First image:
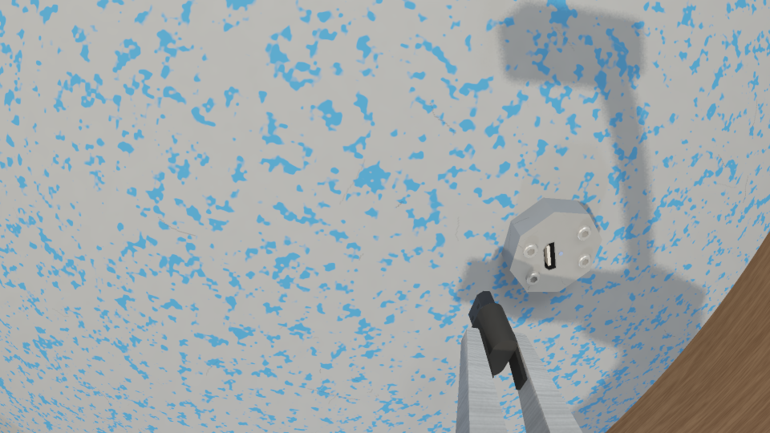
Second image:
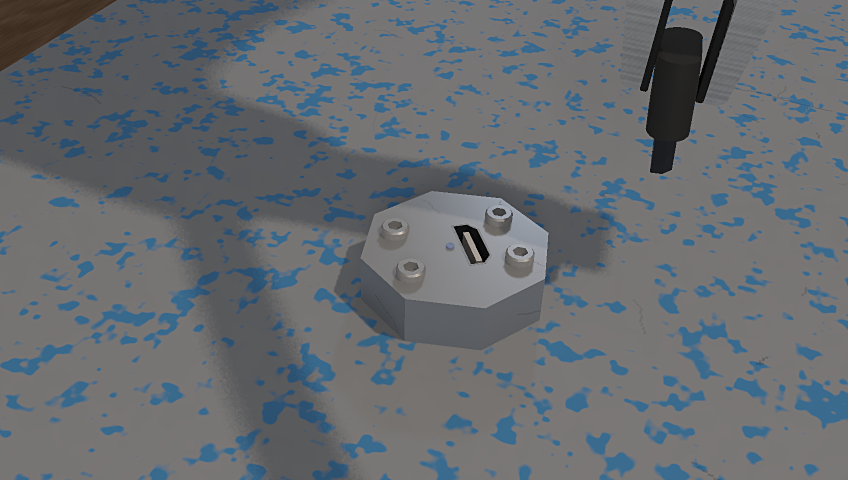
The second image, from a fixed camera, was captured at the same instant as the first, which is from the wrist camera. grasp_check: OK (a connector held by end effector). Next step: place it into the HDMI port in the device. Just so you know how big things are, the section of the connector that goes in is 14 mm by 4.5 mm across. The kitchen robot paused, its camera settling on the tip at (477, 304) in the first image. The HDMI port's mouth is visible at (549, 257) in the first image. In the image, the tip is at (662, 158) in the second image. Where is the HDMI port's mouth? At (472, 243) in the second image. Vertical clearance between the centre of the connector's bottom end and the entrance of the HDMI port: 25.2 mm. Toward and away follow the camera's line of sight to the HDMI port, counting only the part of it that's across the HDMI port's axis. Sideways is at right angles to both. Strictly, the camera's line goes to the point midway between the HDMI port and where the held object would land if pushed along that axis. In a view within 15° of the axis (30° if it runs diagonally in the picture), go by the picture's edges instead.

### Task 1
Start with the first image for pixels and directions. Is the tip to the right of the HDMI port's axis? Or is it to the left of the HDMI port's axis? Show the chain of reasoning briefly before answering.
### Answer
Tip at (477, 304), HDMI port at (549, 257)
Gap along the axis ≈ 25.2 mm
Pushed straight in, it lands at (462, 264)
Its miss has a component of 80.6 px to the left
Scale that way ≈ 2.35 px/mm
Offset = 80.6 / 2.35 = 34.3 mm
=> left
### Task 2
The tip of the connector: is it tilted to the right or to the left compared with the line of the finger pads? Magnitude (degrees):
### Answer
left, 6°
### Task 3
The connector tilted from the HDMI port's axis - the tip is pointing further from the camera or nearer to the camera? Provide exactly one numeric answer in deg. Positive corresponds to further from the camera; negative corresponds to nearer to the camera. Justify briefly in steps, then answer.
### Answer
If it were straight, the connector would be seen about 45° from end-on
It's seen about 48° from end-on
Its tail end leans 48 - 45 = 3° further from the camera, so its tip points nearer to the camera
=> -3
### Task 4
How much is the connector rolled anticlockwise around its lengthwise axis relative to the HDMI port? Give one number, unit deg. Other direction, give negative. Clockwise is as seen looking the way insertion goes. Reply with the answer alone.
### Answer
-28
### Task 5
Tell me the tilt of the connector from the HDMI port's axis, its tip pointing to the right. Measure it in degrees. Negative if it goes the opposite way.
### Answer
0
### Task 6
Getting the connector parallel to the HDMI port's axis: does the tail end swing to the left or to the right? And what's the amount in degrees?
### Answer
0°
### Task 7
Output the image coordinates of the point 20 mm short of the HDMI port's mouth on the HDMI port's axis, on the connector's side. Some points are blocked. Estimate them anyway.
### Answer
(567, 285)
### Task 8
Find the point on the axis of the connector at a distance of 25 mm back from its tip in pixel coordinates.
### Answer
(497, 356)
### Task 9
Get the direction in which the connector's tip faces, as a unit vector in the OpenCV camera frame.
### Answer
[-0.11, -0.53, 0.84]
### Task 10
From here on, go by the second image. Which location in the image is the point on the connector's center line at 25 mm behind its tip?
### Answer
(679, 51)
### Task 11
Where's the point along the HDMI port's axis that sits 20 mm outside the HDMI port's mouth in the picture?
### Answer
(478, 171)
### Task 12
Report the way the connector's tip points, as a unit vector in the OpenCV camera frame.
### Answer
[0.00, 0.82, 0.57]
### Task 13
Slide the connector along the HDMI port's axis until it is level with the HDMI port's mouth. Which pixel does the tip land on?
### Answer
(642, 249)
